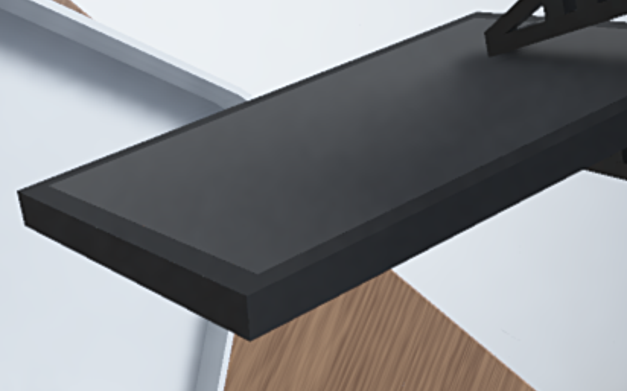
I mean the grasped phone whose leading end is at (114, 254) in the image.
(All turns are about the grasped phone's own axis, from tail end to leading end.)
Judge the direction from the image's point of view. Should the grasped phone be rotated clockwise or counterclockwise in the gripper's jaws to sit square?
counterclockwise
